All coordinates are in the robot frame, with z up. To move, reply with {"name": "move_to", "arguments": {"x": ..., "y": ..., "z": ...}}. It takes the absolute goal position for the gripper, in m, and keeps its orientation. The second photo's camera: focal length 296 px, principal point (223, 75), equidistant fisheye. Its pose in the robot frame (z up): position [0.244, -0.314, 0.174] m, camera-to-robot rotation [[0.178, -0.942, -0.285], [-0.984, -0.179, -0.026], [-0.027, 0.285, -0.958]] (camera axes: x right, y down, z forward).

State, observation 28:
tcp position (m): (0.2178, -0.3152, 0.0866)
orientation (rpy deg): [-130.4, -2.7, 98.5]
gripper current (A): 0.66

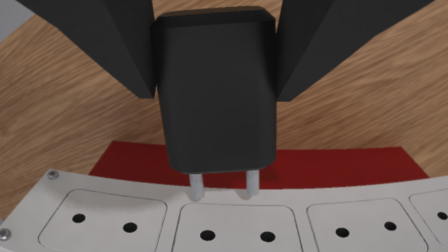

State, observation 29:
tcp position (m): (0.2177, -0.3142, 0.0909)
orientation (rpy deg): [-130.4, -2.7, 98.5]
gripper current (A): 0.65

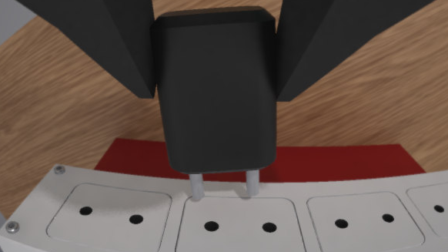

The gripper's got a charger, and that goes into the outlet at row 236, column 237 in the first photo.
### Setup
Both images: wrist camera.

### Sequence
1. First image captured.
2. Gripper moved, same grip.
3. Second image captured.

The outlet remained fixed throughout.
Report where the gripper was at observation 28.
(0.2178, -0.3152, 0.0866)
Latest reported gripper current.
0.65 A
